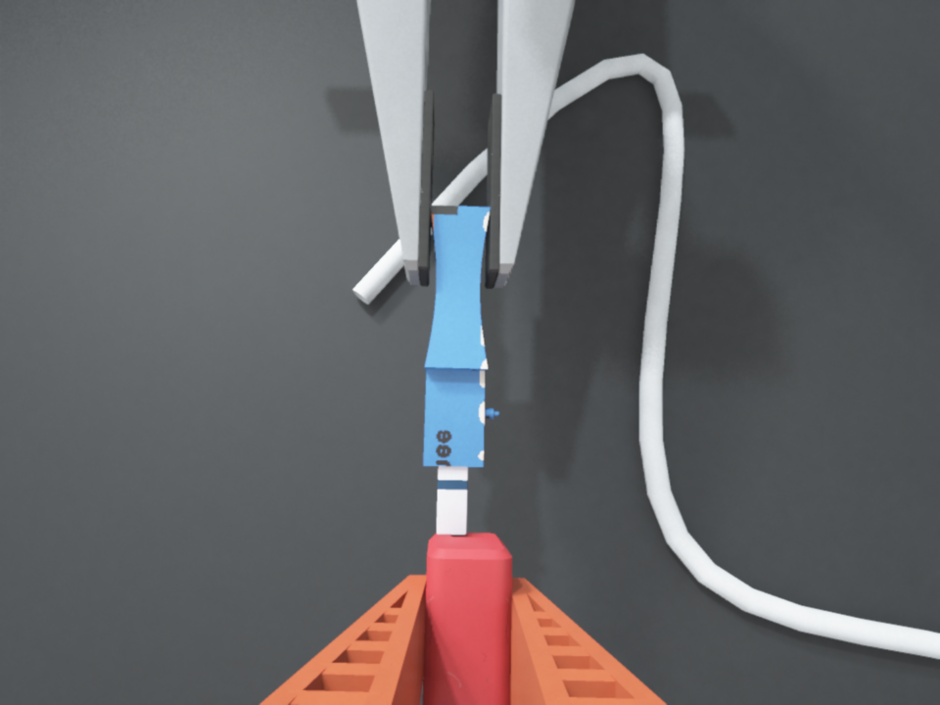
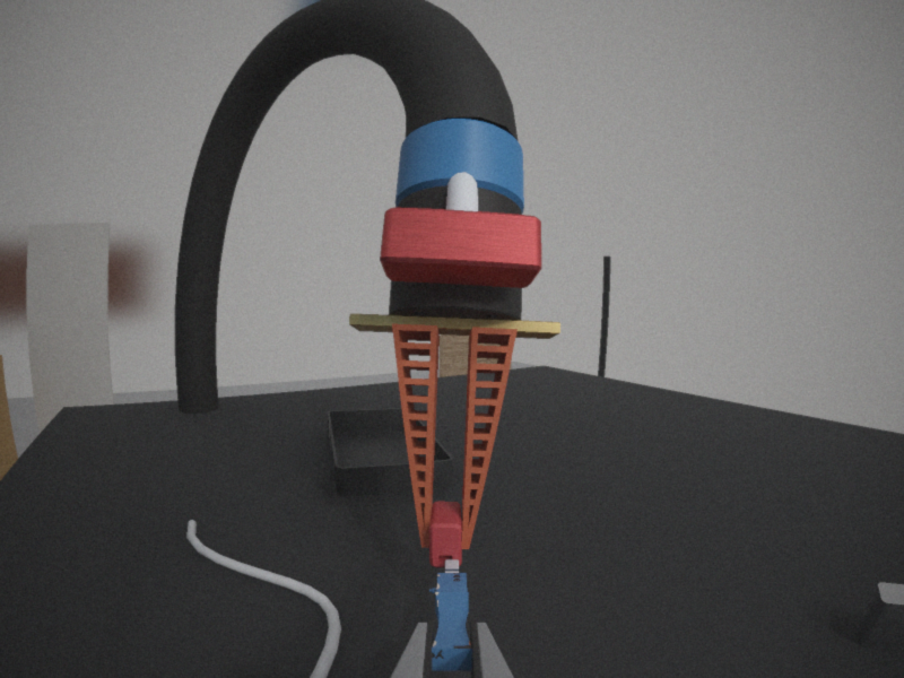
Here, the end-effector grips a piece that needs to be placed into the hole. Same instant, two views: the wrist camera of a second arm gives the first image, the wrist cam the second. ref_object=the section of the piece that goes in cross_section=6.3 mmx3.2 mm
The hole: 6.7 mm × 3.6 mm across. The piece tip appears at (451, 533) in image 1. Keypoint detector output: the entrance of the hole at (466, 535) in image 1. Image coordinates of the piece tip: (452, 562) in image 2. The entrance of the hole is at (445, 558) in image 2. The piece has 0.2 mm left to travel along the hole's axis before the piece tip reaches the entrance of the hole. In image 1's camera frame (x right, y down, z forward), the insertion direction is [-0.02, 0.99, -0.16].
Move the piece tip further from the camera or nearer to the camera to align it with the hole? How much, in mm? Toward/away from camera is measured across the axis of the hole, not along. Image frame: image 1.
2 mm nearer
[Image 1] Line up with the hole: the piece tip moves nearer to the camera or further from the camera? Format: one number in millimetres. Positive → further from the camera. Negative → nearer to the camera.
-2
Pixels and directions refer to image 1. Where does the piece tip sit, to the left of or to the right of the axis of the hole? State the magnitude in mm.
3 mm left
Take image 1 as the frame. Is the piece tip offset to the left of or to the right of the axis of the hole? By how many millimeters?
3 mm left
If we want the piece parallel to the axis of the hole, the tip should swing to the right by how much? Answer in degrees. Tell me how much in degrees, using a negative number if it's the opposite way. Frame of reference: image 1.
0
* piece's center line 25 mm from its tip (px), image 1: (454, 415)
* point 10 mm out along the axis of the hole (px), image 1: (467, 487)
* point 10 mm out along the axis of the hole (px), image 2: (445, 568)
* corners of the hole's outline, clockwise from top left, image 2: (438, 555), (452, 555), (452, 561), (438, 561)
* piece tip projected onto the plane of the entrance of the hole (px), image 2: (452, 562)
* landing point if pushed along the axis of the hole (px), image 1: (451, 534)
